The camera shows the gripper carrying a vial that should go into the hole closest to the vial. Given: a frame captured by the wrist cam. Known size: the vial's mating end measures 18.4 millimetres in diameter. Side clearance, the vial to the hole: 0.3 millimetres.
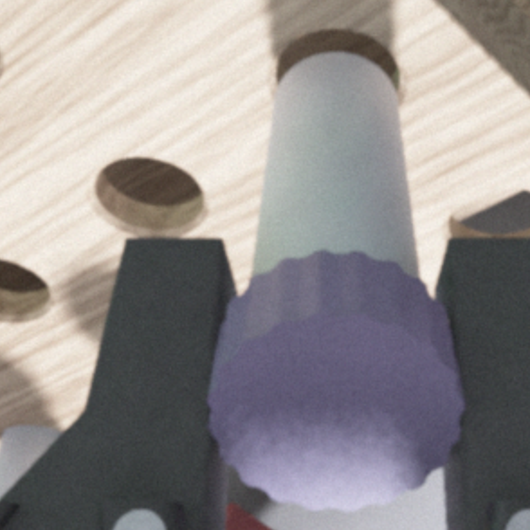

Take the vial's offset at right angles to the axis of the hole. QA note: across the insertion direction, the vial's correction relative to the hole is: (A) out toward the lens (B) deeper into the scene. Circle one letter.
A
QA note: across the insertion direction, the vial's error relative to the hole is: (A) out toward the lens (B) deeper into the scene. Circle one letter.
B
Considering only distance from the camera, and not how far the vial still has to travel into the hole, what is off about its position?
It is too far from the camera
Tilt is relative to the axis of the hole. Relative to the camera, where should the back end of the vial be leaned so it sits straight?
Away from the camera
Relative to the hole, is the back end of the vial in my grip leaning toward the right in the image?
Yes
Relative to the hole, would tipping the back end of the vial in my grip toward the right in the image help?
No
